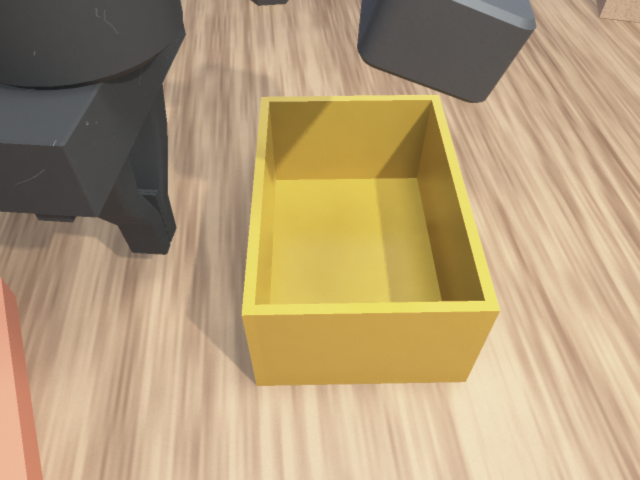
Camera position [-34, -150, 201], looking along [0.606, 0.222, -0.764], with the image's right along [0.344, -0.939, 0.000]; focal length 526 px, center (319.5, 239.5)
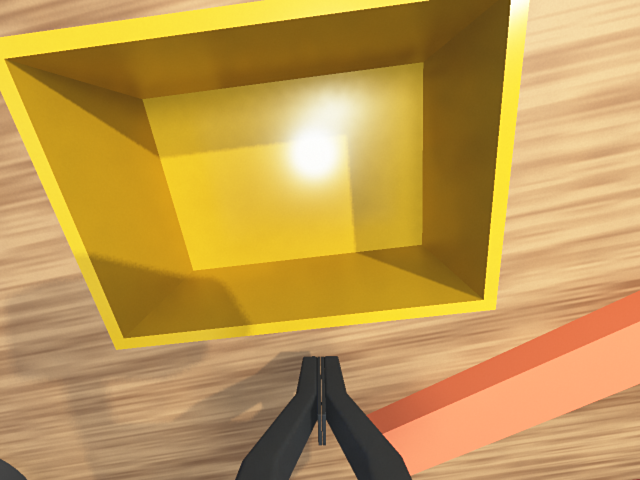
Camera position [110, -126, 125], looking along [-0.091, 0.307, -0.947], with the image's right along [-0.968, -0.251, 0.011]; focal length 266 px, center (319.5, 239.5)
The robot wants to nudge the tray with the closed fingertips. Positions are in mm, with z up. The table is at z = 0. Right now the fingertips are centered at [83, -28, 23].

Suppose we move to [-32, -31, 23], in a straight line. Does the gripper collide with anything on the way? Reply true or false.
false

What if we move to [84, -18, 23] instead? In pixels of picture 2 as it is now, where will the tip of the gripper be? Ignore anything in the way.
[313, 385]

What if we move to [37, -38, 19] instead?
[414, 366]

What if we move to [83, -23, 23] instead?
[318, 378]

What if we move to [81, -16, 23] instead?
[317, 389]

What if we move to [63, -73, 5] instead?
[380, 281]
